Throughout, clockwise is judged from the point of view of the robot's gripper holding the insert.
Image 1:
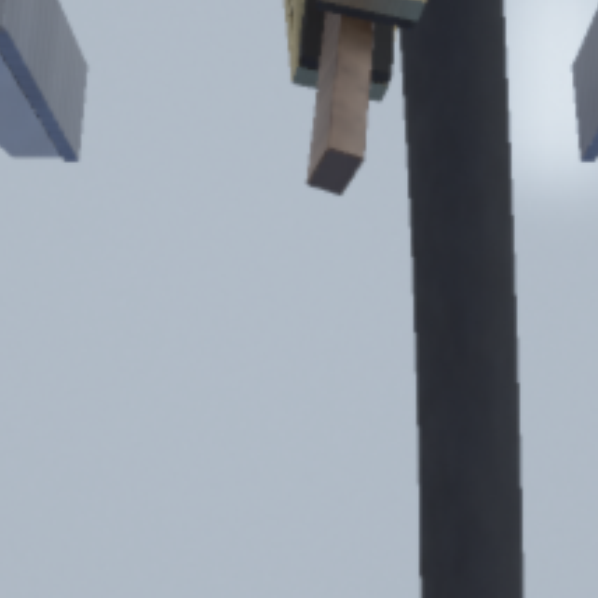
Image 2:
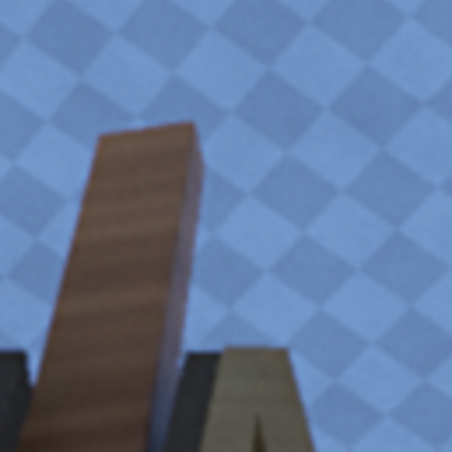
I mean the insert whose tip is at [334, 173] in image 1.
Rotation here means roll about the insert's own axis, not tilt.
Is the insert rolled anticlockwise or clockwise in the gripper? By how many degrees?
anticlockwise, 7°

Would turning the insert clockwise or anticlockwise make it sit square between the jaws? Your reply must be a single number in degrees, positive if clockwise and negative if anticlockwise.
7
